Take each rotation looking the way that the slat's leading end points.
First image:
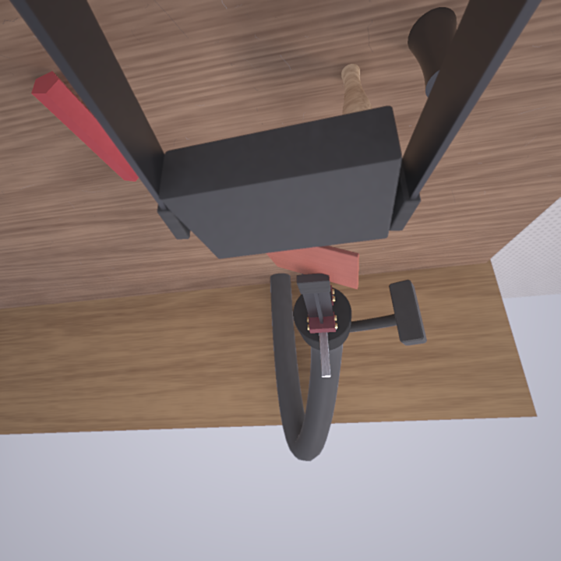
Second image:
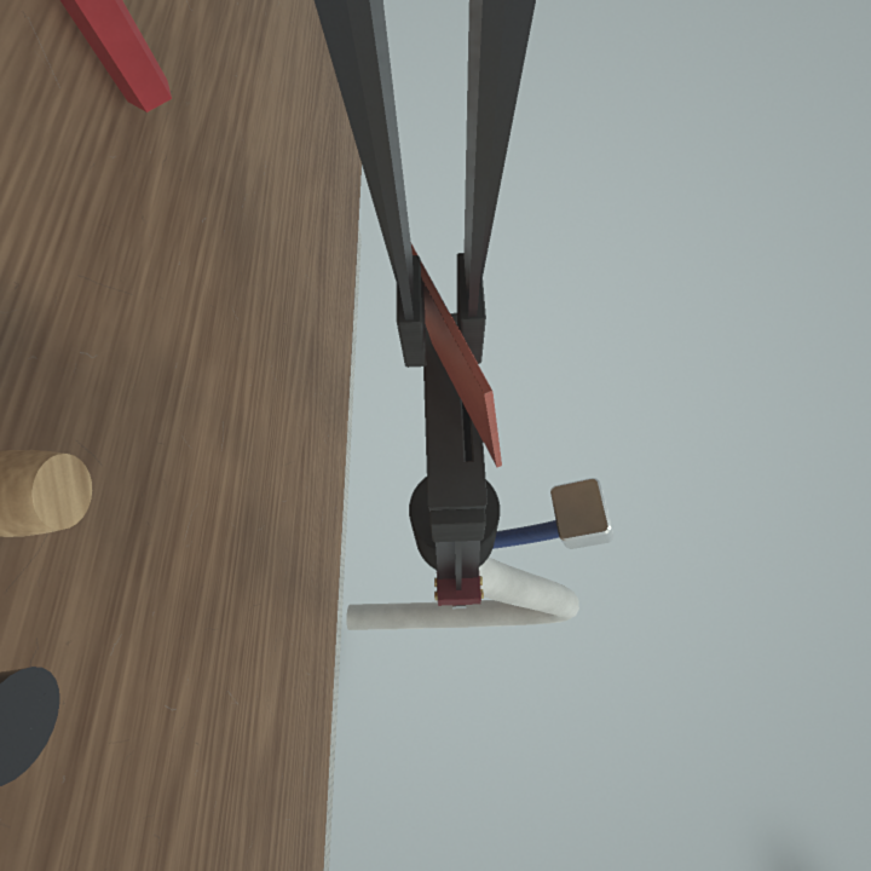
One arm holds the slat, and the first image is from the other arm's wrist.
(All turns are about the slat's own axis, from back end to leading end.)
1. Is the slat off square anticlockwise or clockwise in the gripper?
anticlockwise
